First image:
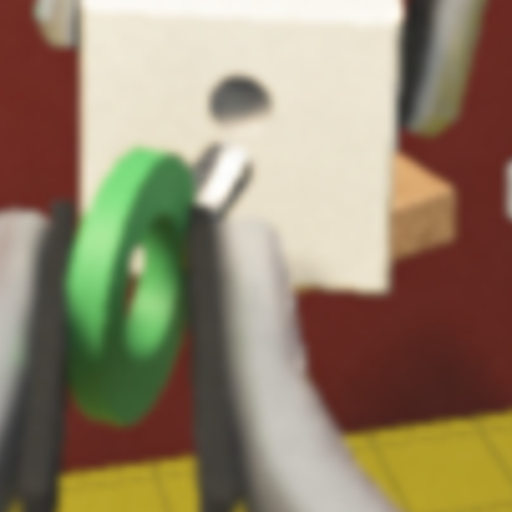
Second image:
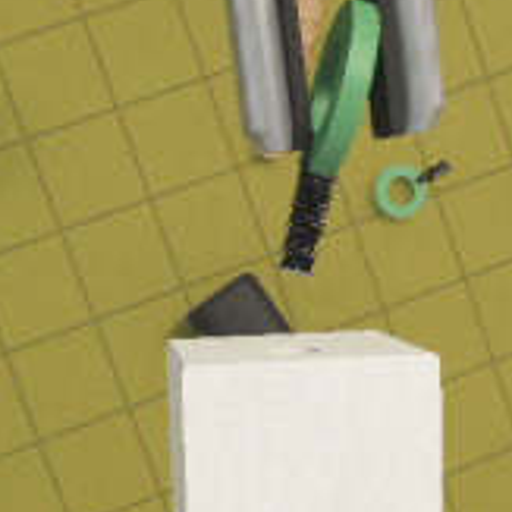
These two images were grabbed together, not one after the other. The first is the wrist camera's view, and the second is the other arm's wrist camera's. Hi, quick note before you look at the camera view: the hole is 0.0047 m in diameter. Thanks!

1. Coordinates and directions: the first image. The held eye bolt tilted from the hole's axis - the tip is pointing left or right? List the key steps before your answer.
Tip at [227, 167]
20 mm back along its center line: [116, 305]
If it were straight, that would be at [205, 313]
The difference has a component of 90.6 px left
At about 17.43 px/mm, that's 90.6 / 17.43 = 5.2 mm
Its tail end leans asin(5.2 / 20) = 15° that way, so its tip points right
=> Right
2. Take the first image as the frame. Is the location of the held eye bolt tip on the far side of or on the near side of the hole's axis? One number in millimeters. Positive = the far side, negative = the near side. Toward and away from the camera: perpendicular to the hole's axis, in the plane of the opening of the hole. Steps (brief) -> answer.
The first image: tip at [227, 167], hole at [240, 104]
The second image: tip at [294, 273], hole at [294, 350]
Let g be the gap along the axis, d the offset away from the first image's camera, and s the offset to the right in the first image
s ≈ -0.3 mm
In the first image it looks 4.3 mm out along the axis: 0.38 g + 0.92 d = 4.3
In the second image it looks 7.1 mm out along the axis: 0.99 g + 0.13 d - 0.01 s = 7.1
Solving: g = 6.9 mm, d = 1.8 mm
=> 1.8
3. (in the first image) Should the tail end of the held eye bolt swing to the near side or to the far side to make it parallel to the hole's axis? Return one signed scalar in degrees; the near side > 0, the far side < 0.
3
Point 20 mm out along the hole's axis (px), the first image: [222, 230]
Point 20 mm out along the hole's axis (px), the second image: [288, 128]
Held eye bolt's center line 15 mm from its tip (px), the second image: [332, 113]
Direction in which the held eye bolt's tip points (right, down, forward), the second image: [-0.23, 0.97, 0.07]
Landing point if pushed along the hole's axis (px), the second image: [296, 348]
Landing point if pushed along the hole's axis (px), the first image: [233, 127]
